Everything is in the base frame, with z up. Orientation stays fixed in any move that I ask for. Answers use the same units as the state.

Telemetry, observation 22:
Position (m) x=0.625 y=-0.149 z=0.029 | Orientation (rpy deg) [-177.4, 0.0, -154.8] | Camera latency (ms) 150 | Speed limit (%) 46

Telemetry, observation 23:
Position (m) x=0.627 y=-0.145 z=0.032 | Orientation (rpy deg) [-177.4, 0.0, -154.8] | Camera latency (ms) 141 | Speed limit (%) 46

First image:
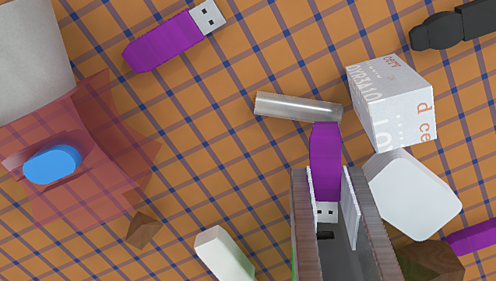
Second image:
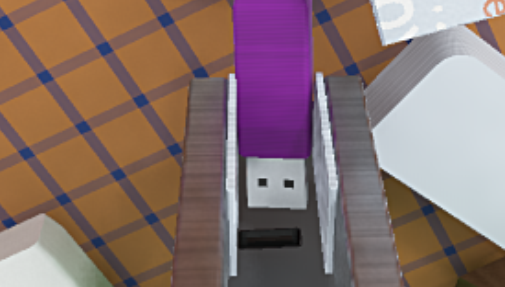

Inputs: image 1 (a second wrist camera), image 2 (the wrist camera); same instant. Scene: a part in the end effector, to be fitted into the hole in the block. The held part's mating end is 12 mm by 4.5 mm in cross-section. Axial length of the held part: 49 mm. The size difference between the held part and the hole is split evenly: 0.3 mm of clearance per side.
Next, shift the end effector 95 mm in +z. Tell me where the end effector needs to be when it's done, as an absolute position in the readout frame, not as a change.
x=0.627 y=-0.145 z=0.127
